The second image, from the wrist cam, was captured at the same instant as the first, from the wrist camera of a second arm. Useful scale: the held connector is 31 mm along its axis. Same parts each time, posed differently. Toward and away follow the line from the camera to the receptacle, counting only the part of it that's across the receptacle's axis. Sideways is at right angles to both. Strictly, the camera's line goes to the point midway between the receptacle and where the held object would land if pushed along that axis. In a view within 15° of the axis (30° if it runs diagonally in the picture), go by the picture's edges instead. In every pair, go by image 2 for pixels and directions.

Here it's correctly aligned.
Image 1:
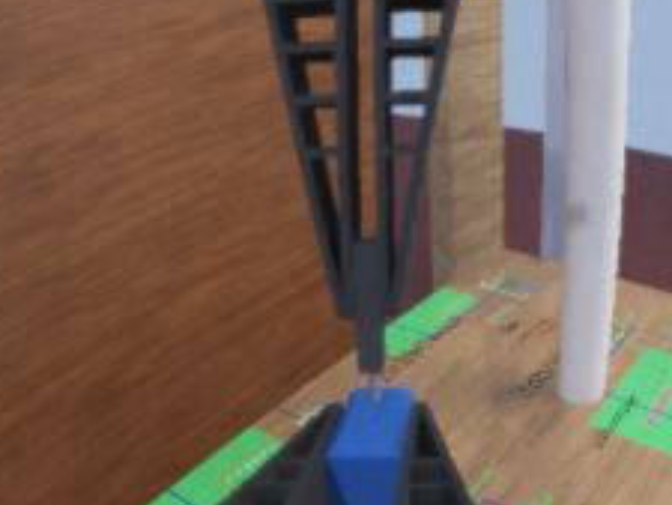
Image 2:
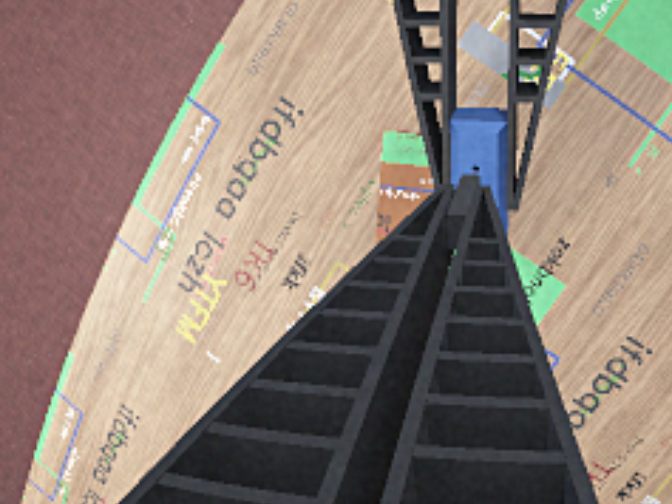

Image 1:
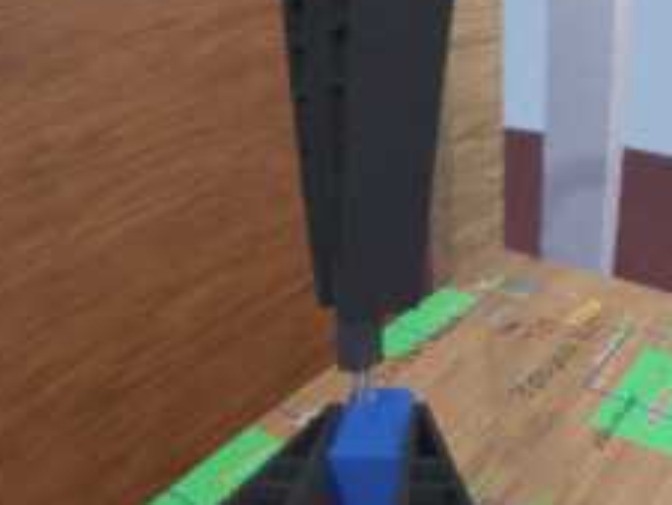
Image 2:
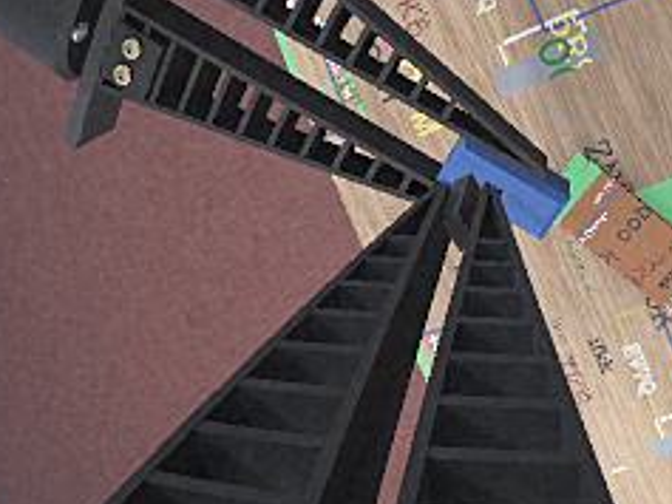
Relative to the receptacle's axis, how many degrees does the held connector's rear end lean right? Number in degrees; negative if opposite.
0.0
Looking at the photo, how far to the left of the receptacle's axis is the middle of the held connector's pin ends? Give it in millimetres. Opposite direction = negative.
5
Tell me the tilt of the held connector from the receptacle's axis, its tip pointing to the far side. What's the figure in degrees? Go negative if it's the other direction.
0.0
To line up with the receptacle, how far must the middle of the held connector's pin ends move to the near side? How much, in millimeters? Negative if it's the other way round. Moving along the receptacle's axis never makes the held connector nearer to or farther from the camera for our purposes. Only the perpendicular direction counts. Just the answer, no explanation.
-3
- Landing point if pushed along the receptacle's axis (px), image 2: [476, 173]
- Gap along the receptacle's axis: 5 mm

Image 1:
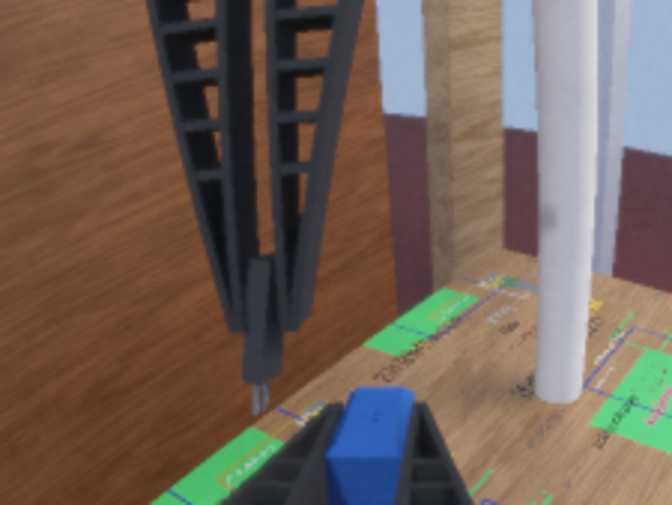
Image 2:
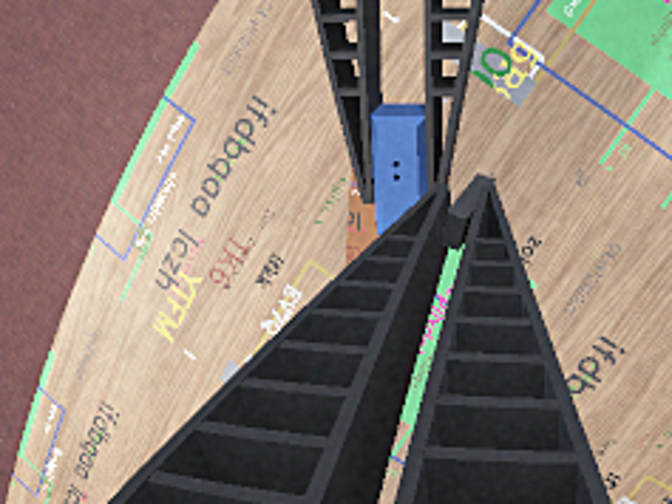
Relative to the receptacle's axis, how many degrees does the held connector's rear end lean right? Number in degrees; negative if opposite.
-8.6
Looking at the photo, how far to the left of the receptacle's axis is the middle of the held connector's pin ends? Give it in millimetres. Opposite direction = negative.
-22
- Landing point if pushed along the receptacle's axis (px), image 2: [490, 180]
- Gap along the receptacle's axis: 0 mm

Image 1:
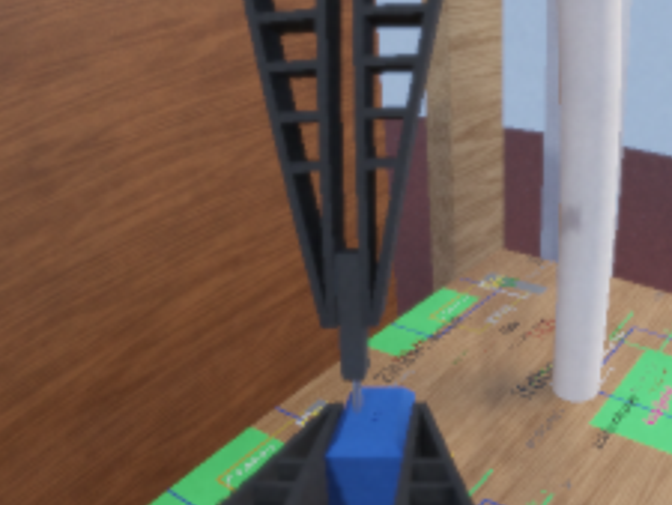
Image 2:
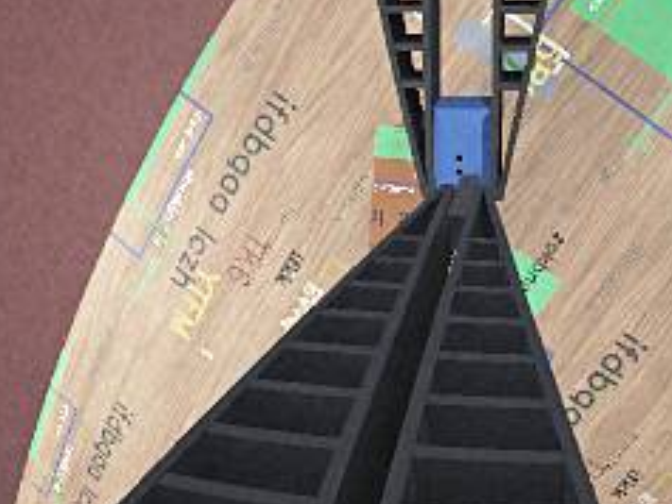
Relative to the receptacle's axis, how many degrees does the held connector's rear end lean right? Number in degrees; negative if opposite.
0.0
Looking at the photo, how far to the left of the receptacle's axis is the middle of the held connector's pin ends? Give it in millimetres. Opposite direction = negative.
-5
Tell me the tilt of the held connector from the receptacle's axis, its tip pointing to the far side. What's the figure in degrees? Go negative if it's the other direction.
0.0
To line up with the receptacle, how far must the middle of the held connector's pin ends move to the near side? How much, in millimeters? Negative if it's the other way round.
2
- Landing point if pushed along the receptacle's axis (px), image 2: [474, 179]
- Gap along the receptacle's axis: 0 mm
